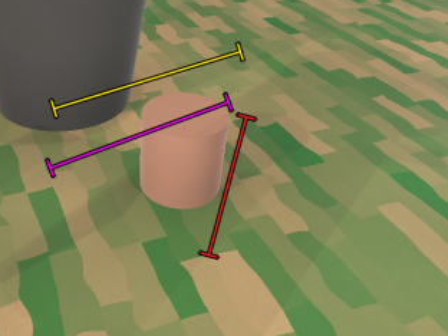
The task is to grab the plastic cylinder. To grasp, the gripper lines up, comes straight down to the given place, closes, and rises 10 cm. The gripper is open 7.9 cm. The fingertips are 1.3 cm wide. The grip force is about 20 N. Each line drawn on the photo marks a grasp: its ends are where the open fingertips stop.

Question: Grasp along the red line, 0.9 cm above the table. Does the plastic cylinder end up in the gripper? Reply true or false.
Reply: false
